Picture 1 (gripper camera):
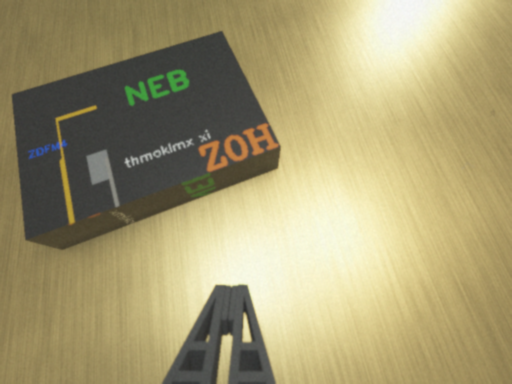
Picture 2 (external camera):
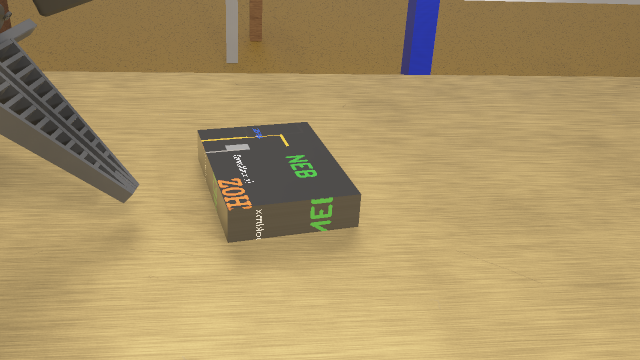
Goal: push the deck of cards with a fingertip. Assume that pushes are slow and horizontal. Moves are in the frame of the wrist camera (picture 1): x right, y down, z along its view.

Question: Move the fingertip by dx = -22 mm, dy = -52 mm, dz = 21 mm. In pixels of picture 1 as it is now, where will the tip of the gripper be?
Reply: (184, 150)

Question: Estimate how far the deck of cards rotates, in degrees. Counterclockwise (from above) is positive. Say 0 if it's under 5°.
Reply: 8

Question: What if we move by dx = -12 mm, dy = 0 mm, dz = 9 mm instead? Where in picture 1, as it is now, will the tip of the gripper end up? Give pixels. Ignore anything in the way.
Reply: (202, 283)
